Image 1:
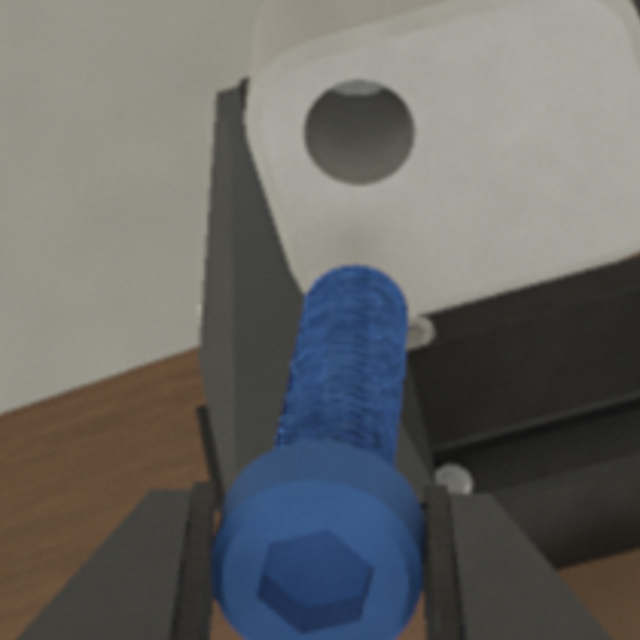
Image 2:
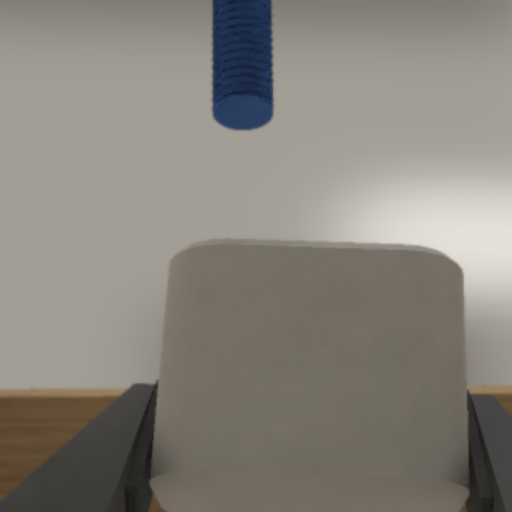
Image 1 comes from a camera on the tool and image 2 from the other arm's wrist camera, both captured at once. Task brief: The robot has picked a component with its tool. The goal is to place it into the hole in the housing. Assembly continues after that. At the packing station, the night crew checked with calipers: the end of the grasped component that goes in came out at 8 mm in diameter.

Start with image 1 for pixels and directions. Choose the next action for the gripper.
Swing the component's rear end 4 degrees right, pivoting on its tip. Shift the component 1 mm right and 6 mm toward the camera. Then guide it straight in.
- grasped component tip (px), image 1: (356, 311)
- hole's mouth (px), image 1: (359, 133)
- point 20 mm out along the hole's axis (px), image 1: (361, 224)
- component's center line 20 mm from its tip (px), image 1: (337, 432)
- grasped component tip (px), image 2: (243, 115)
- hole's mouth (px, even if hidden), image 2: (252, 294)
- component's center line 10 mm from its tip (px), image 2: (242, 50)
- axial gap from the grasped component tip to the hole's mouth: 22 mm
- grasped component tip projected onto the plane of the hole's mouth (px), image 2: (232, 275)
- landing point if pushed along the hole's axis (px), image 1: (354, 203)

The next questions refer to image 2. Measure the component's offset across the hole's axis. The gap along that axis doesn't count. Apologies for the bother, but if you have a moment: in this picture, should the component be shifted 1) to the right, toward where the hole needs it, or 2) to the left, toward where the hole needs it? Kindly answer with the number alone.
1

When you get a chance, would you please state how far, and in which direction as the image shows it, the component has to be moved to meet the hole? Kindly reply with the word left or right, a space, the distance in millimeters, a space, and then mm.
right 3 mm

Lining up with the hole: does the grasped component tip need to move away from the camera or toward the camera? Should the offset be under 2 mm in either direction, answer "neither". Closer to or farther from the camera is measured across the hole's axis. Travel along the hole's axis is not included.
away

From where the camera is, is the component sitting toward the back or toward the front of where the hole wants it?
front
